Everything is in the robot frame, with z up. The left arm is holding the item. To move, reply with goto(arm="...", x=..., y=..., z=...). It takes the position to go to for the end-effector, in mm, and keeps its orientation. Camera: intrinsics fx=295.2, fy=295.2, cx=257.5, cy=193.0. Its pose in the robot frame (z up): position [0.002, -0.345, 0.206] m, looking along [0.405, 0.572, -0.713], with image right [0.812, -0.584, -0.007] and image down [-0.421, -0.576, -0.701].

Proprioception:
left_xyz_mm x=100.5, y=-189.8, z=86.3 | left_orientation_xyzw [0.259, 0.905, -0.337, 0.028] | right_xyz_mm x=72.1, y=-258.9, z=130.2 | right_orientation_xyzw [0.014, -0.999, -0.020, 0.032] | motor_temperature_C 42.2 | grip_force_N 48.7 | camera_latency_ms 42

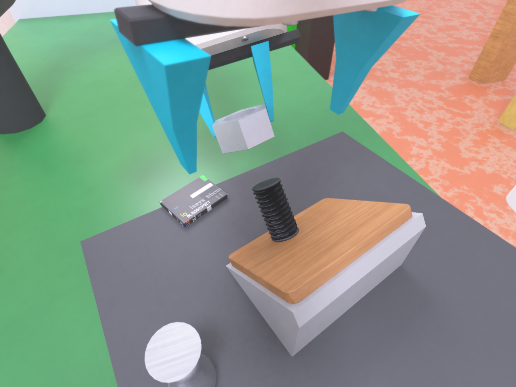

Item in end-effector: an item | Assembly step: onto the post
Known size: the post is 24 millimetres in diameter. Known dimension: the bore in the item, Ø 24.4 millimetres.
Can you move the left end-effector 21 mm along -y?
goto(arm="left", x=100.5, y=-210.8, z=86.3)
